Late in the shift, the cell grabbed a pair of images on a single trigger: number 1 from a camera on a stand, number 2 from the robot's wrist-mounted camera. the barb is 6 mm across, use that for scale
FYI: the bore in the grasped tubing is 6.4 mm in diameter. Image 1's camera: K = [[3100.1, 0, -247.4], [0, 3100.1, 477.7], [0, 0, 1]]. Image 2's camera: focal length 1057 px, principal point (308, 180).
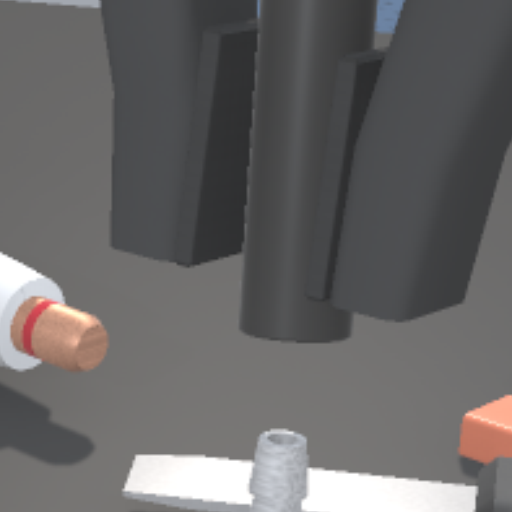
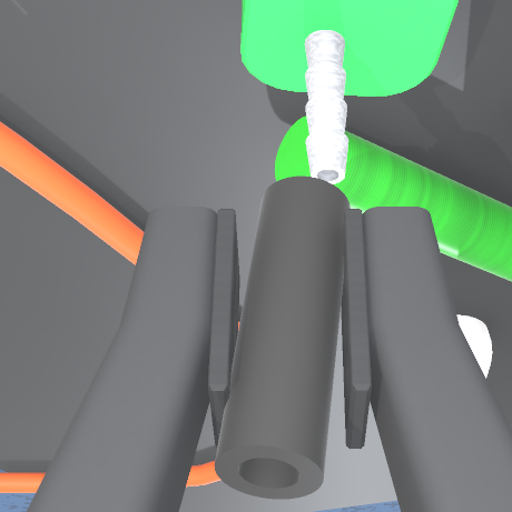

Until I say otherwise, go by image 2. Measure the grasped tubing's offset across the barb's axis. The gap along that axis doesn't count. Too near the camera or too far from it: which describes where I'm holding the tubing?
Too near the camera.
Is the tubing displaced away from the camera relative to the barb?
No
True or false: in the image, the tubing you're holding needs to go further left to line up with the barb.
False
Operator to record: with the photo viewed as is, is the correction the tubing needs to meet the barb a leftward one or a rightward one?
Rightward
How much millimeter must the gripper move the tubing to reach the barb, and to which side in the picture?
3 mm to the right
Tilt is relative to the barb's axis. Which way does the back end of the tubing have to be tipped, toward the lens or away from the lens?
Away from the lens
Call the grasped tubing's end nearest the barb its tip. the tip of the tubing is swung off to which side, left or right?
right
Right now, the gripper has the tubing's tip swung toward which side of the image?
Right
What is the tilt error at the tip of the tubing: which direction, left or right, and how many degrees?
Right, 6°
